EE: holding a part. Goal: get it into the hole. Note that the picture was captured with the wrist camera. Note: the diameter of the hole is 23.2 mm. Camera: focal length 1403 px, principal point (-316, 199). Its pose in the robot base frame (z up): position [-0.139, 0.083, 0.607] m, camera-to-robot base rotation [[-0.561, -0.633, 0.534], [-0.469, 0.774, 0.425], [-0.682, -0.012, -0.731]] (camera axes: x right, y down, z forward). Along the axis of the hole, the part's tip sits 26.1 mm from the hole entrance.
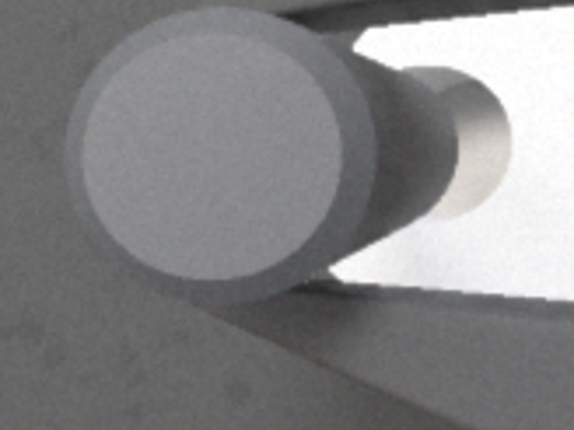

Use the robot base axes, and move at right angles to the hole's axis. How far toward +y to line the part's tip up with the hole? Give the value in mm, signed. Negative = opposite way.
-1

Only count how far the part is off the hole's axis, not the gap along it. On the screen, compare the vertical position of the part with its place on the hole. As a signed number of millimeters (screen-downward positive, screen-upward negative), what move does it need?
-2 mm

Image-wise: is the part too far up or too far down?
Too far down

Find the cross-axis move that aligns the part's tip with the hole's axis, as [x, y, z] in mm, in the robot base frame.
[1.2, -1.5, 0.0]

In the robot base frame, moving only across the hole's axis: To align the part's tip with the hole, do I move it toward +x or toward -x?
+x

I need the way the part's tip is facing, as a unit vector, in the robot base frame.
[0.18, 0.08, -0.98]

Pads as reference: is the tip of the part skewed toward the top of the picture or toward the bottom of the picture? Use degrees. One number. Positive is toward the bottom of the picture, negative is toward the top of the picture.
-2

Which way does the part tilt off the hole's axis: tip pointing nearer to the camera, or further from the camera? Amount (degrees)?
Further, 11°

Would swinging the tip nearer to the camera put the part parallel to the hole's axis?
Yes

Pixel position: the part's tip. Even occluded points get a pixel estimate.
(362, 150)

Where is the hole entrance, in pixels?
(422, 144)

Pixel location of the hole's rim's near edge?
(512, 155)

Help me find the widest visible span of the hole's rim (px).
175 px

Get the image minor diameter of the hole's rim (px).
159 px

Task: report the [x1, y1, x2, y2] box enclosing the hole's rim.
[338, 63, 513, 224]

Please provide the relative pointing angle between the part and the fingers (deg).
55°

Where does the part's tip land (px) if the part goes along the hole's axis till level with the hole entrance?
(422, 157)

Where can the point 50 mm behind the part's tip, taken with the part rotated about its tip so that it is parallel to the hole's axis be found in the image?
(205, 132)
